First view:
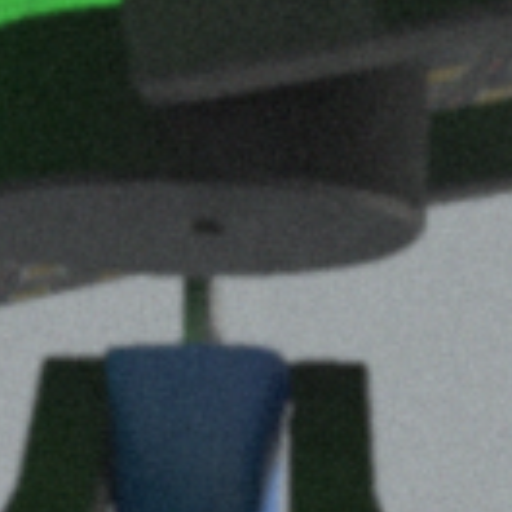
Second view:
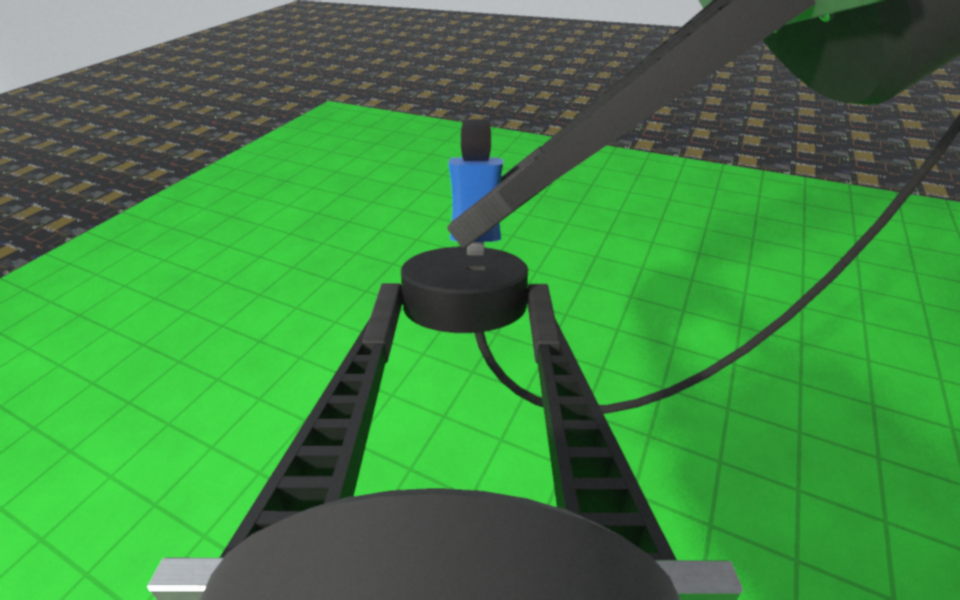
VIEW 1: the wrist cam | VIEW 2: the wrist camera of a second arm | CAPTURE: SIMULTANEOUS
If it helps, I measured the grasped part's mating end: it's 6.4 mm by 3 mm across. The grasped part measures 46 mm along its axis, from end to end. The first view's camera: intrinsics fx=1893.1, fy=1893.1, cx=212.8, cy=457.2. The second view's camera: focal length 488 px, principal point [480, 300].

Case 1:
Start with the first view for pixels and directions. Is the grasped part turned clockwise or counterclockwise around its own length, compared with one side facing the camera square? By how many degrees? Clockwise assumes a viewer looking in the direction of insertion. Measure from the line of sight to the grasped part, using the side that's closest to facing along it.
Hard to tell from this view: probably between 4.0 deg counterclockwise and 32.0 deg counterclockwise. A closer look or another angle would help.
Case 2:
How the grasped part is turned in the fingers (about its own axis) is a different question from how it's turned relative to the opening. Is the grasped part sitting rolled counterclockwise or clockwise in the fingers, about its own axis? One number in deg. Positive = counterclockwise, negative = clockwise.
9.6
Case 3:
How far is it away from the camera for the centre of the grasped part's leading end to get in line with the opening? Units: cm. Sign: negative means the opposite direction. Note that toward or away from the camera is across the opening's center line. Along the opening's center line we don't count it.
0.00
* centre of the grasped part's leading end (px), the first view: [203, 283]
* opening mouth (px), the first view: [203, 226]
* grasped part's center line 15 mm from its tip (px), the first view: [199, 437]
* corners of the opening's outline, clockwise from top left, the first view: [178, 219], [214, 219], [228, 233], [193, 234]
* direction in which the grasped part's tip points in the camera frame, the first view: [0.02, -1.00, 0.09]
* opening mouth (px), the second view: [475, 268]
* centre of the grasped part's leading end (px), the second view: [475, 254]
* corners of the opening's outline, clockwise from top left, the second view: [466, 266], [485, 266], [485, 269], [466, 269]
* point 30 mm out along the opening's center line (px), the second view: [475, 186]
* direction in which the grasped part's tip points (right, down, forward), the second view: [-0.01, 0.91, 0.42]
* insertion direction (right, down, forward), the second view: [0.00, 0.91, 0.42]
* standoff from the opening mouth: 0.55 cm
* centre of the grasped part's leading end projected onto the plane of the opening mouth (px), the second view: [475, 268]
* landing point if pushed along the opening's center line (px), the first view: [204, 226]
